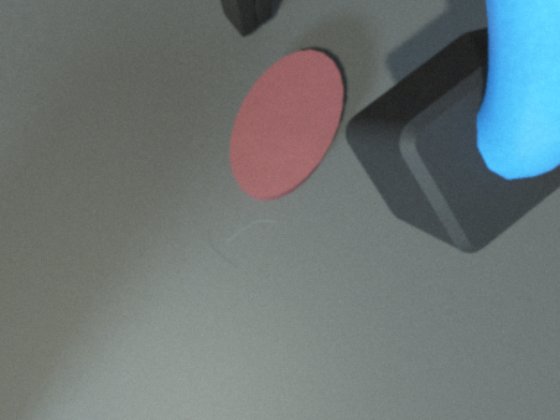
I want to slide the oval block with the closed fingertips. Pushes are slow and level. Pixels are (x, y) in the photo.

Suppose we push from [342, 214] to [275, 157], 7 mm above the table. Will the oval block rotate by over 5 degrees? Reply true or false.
true
